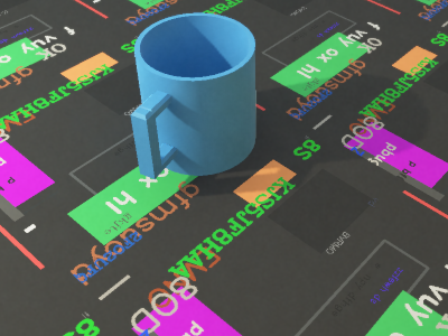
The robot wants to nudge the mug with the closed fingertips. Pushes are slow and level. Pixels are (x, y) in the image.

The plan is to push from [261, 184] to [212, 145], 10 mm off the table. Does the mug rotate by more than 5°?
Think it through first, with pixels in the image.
In the image, it goes mostly left.
The center of mass is at [195, 105]. Projected to the push's height, it's at [197, 132].
The push's line passes through the center of mass.
Pushing left, through the center of mass, slides it with almost no turn.
Answer: No.
